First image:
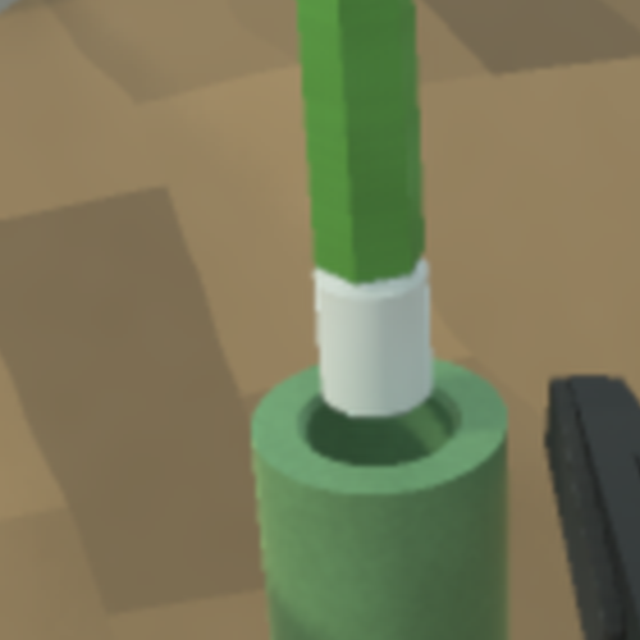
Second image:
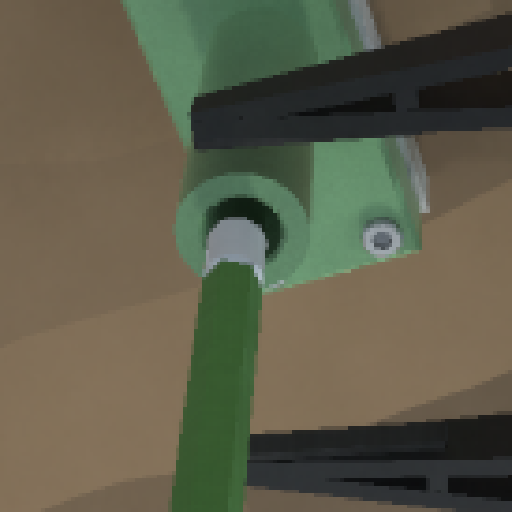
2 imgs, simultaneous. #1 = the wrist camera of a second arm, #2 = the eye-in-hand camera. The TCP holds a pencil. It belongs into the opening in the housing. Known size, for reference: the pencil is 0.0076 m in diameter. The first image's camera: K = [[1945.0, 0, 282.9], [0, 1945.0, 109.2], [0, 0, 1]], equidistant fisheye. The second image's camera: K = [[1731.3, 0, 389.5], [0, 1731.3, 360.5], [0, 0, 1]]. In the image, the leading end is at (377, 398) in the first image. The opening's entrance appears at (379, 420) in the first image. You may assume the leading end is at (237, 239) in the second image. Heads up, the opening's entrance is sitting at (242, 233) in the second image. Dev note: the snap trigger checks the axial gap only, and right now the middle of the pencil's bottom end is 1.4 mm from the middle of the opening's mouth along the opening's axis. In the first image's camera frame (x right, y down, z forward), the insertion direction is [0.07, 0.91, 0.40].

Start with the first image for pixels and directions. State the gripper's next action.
It's lined up and straight, so push it straight in.
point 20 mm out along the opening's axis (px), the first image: (365, 159)
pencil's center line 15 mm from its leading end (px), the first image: (367, 204)
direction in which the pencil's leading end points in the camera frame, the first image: [0.07, 0.91, 0.40]
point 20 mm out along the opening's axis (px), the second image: (233, 316)
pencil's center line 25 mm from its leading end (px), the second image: (225, 346)
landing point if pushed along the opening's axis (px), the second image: (238, 233)
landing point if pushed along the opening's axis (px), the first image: (378, 415)
